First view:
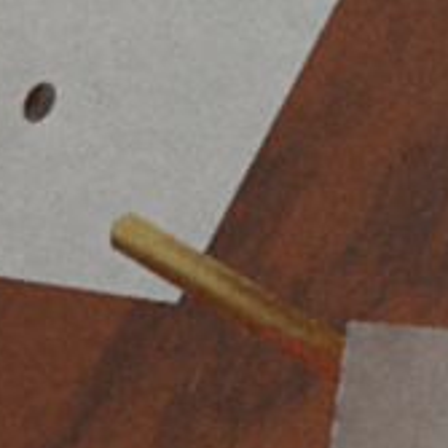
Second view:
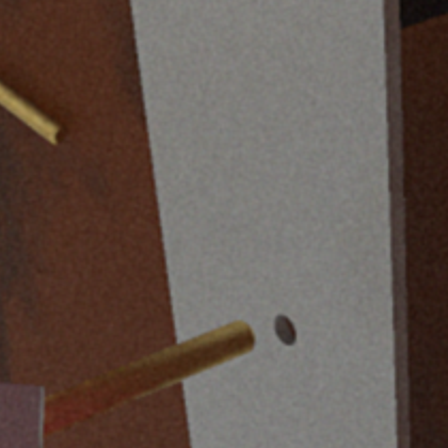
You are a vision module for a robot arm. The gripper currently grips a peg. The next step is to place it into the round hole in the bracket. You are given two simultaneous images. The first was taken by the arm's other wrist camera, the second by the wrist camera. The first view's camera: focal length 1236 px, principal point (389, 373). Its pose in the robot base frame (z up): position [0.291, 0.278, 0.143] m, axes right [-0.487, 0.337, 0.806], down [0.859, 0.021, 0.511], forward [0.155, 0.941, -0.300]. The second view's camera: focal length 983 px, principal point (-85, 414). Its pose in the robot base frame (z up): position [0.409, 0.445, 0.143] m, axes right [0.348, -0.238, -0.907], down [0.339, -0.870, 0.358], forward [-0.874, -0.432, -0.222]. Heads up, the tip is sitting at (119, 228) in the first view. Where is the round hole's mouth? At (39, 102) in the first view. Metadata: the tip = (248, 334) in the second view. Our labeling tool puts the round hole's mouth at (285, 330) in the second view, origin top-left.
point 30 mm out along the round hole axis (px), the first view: (267, 243)
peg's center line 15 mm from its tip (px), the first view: (230, 295)
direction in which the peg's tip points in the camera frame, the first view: [-0.81, -0.49, 0.32]
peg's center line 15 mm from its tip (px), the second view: (145, 376)
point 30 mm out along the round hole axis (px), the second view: (97, 407)
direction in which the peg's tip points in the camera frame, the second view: [0.91, -0.36, 0.19]
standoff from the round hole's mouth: 11.3 mm
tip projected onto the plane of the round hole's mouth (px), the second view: (321, 304)
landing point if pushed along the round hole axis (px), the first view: (41, 178)
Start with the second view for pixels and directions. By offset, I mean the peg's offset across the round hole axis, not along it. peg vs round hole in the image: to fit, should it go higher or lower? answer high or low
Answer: low
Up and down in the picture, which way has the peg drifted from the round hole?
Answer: Up
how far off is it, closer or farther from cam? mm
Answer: closer, 9.5 mm
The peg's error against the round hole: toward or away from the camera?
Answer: Toward
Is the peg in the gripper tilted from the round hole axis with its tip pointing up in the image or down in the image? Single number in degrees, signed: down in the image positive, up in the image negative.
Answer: 0
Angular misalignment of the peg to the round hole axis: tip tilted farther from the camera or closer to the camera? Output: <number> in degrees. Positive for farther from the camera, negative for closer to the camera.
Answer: -2
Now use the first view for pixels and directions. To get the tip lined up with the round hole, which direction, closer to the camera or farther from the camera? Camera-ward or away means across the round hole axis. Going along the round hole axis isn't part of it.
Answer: closer
